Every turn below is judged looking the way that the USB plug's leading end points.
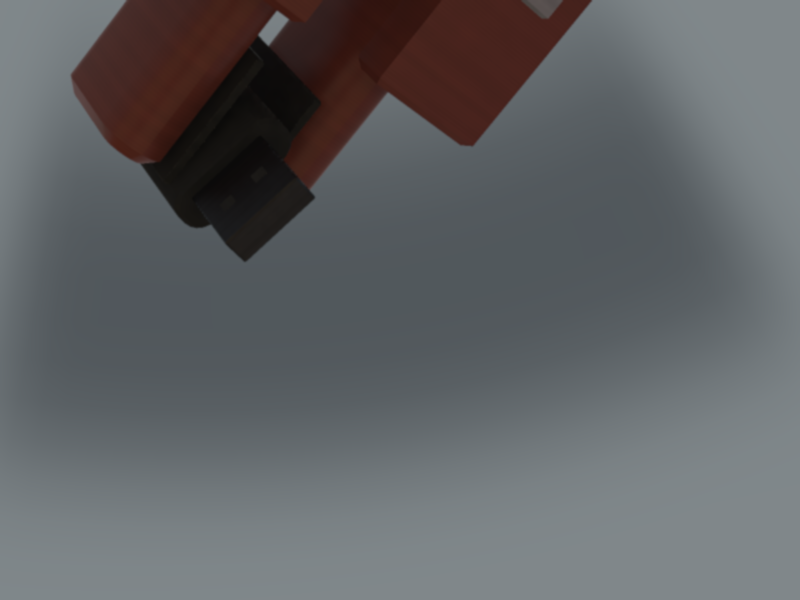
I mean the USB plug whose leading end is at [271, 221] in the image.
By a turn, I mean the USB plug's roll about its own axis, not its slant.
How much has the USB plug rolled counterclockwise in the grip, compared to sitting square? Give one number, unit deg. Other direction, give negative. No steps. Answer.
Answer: 11
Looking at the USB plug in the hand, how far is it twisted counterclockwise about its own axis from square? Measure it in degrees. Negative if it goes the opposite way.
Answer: 11
